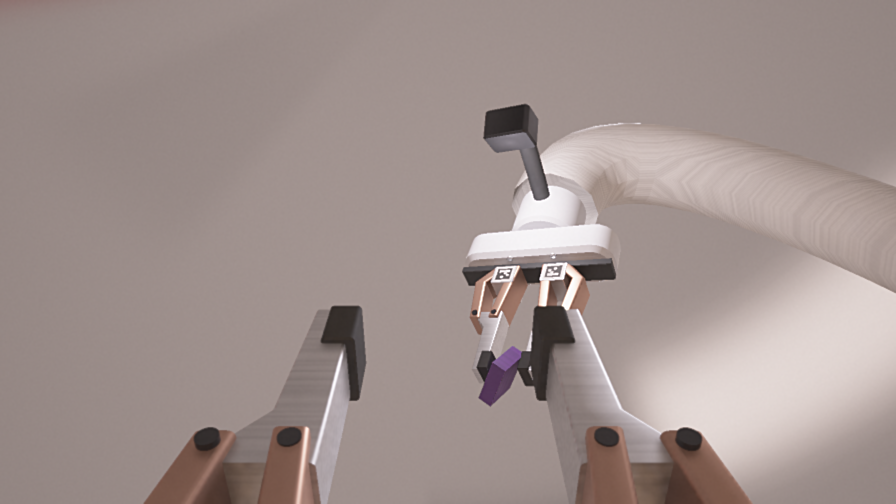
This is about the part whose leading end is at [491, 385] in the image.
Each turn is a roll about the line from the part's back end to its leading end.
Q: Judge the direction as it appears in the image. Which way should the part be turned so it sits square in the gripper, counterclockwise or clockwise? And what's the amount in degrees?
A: counterclockwise, 31°
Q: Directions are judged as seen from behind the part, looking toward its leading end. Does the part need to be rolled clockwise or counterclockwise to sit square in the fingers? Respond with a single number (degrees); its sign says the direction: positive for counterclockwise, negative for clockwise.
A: -31
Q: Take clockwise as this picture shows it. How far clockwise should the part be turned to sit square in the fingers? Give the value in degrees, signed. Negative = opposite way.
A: -31
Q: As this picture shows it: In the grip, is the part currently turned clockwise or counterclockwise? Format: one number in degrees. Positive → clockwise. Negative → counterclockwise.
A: +31
